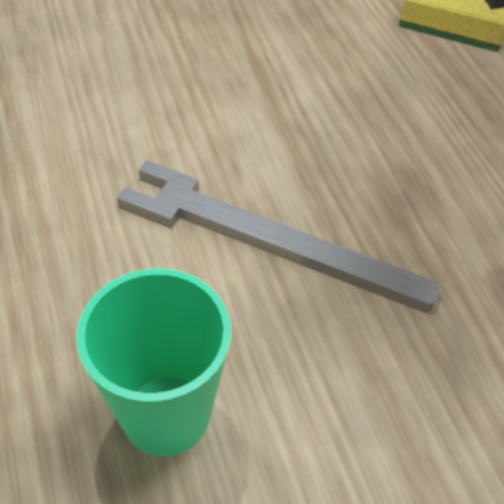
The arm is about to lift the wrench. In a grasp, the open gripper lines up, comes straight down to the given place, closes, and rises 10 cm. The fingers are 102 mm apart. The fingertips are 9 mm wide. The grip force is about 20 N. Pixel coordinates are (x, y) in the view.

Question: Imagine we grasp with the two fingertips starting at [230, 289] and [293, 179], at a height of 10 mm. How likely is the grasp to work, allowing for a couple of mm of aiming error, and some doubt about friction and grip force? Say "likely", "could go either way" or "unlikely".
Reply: could go either way
